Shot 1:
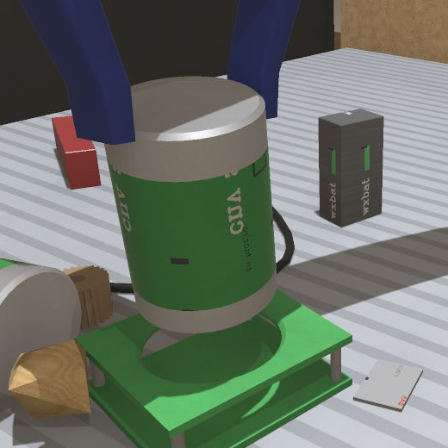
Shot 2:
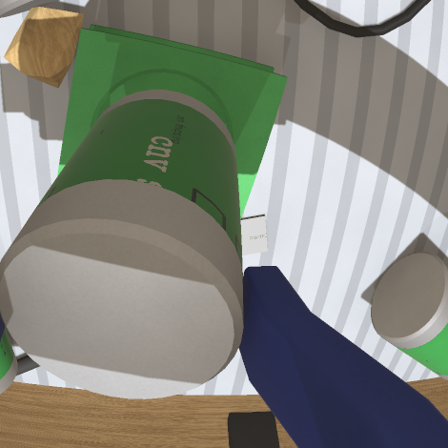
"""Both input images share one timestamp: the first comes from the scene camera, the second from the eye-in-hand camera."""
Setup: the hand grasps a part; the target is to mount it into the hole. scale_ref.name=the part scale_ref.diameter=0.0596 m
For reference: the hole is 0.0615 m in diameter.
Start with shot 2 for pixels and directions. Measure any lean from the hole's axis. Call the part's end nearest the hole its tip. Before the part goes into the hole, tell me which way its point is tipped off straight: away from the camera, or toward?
Toward

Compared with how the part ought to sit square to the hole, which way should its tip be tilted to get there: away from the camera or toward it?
Away from the camera

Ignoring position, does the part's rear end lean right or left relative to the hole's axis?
Left
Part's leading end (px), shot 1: (208, 291)
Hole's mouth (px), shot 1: (212, 338)
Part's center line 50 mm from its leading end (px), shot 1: (195, 193)
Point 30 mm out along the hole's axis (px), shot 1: (207, 280)
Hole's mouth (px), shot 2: (161, 140)
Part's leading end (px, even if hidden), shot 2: (161, 160)
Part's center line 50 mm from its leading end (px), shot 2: (140, 232)
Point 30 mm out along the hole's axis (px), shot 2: (160, 165)
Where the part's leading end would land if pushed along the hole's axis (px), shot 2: (161, 140)
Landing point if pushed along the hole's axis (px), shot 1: (212, 338)
